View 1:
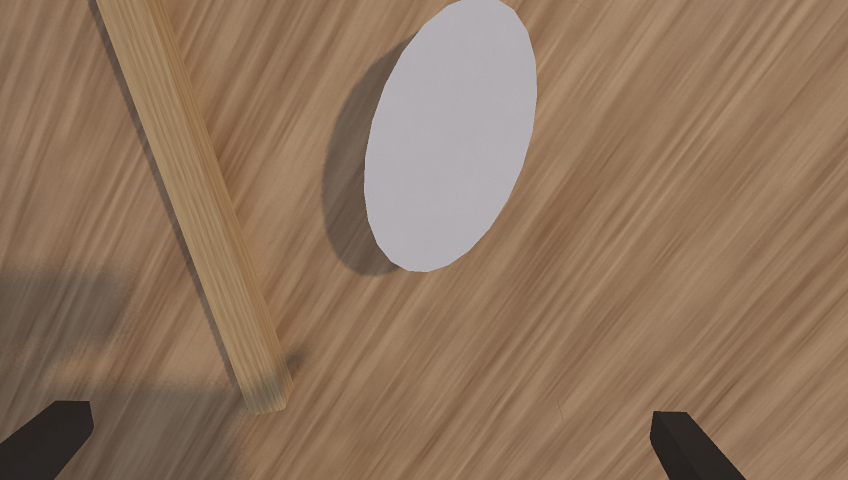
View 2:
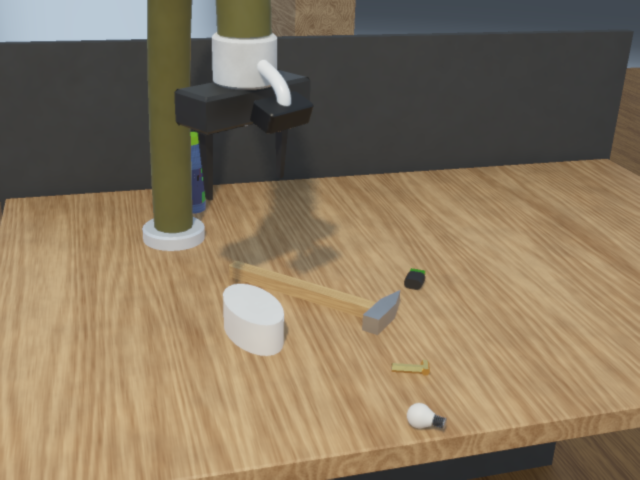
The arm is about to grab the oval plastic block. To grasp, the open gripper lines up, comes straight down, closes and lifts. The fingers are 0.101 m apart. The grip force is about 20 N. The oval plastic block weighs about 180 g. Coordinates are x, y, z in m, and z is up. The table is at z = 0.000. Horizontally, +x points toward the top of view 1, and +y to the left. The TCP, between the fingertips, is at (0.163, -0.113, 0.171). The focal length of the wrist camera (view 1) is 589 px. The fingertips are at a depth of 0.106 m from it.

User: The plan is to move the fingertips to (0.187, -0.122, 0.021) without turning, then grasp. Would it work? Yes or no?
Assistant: Yes

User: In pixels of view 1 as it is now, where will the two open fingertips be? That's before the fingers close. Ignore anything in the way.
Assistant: (303, 147) and (549, 150)

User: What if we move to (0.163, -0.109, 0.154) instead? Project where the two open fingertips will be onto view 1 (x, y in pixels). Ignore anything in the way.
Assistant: (120, 364) and (603, 372)
